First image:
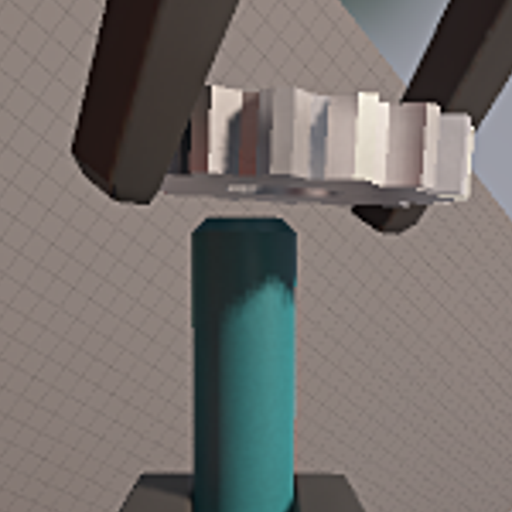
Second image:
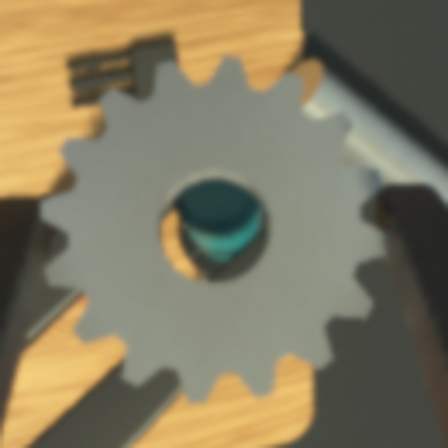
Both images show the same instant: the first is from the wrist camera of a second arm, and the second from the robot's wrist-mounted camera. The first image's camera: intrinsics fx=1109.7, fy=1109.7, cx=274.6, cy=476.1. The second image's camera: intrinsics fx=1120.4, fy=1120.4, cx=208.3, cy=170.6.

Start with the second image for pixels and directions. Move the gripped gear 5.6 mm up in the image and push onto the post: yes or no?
Yes. It's already straight, so go ahead.
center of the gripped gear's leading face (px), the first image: [283, 191]
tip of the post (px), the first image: [244, 218]
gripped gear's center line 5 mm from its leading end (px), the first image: [286, 142]
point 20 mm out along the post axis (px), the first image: [245, 25]
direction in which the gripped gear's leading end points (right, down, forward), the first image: [-0.05, 0.98, 0.17]
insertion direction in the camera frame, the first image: [-0.01, 0.98, 0.18]
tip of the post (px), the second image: [215, 186]
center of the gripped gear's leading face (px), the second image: [214, 230]
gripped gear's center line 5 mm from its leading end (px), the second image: [214, 228]
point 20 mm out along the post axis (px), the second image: [208, 162]
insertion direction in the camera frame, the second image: [0.04, 0.14, 0.99]
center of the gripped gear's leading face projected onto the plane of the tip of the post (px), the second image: [215, 232]
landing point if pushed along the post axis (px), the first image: [283, 217]

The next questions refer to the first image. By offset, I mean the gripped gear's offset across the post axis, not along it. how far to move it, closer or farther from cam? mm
farther, 3.7 mm

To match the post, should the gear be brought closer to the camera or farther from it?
Farther

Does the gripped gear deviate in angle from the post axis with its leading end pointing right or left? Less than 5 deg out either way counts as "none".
none

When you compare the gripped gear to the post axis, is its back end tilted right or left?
right

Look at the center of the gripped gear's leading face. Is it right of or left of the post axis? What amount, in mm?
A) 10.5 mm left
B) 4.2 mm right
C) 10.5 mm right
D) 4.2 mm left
B

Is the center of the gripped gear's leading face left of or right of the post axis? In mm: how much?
right, 4.2 mm
